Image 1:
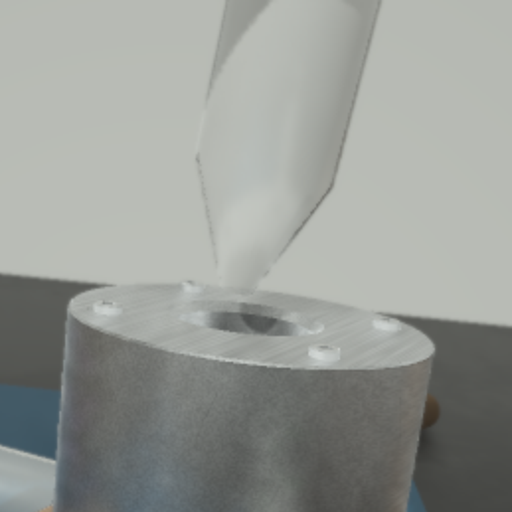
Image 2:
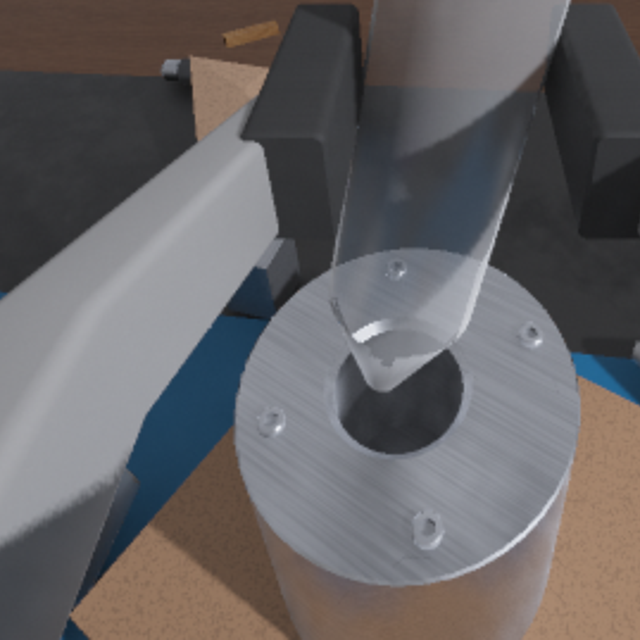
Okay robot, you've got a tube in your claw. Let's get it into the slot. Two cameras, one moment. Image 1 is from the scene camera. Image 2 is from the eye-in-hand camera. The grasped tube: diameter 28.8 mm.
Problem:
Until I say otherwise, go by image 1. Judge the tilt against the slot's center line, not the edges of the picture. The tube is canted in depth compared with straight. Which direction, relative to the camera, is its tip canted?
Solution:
Away from the camera

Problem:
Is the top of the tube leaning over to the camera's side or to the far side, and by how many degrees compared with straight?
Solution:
To the camera's side, 10.6 degrees.

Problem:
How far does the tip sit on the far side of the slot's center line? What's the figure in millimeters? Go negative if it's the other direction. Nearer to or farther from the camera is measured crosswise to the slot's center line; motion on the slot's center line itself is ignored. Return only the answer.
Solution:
3

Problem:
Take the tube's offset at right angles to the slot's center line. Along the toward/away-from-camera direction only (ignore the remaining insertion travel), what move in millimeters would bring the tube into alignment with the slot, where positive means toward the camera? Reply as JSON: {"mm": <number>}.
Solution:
{"mm": 3}

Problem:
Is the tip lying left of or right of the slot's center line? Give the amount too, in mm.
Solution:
Left, 3 mm

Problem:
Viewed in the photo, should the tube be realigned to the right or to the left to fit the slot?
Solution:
Right

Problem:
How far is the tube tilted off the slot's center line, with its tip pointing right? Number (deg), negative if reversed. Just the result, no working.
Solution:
-5.9
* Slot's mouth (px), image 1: [245, 317]
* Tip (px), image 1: [236, 288]
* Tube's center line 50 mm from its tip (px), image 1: [292, 47]
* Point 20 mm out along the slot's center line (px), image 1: [257, 221]
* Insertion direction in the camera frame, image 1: [-0.10, 0.94, 0.32]
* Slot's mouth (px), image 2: [398, 381]
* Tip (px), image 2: [381, 376]
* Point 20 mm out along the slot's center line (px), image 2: [395, 325]
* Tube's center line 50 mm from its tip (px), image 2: [423, 198]
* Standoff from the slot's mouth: 5 mm
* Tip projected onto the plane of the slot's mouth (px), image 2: [383, 390]
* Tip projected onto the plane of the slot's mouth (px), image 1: [233, 313]

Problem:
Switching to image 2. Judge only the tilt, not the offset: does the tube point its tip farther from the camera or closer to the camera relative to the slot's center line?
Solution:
Closer

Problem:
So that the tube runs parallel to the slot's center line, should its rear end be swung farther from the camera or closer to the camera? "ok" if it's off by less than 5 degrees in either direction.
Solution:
ok
